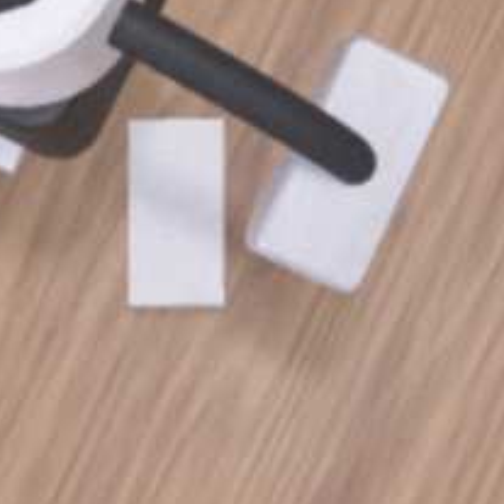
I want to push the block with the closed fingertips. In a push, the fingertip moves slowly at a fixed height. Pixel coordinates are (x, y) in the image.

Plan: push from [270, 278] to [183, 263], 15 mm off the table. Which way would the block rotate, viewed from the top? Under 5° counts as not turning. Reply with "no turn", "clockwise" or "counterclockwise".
clockwise
